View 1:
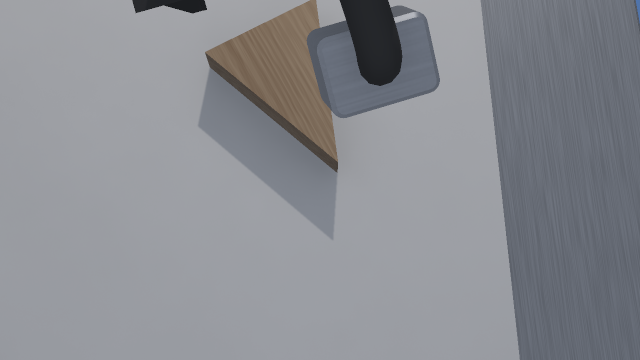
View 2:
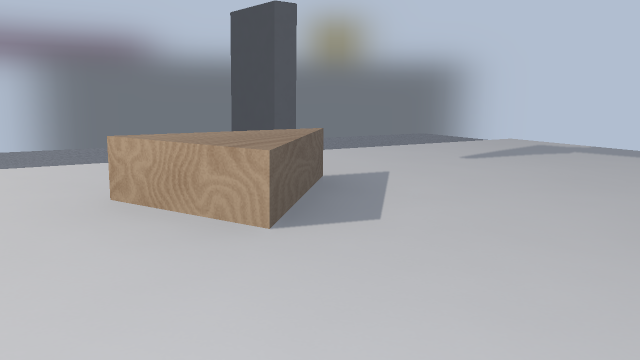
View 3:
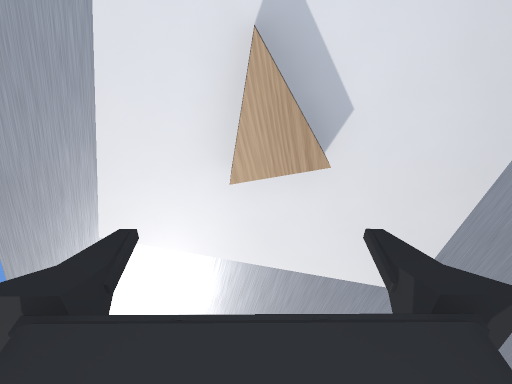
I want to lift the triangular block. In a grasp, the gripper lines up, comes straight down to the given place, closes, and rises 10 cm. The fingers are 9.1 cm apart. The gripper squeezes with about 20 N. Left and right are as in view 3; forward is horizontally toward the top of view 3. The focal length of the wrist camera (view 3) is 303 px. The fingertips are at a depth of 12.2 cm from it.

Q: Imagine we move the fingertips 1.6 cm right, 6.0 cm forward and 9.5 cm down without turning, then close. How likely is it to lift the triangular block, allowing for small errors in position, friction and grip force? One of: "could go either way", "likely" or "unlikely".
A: likely

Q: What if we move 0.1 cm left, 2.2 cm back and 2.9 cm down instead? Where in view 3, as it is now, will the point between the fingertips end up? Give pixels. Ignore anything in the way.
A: [249, 228]

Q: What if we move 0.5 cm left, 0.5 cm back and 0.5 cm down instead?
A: [240, 234]

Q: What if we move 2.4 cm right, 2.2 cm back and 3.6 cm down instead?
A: [295, 220]

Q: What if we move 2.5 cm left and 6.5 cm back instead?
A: [205, 330]

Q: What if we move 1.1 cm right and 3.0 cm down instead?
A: [273, 192]

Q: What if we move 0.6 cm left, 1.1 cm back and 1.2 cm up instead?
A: [235, 274]

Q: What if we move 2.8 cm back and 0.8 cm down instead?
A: [252, 266]
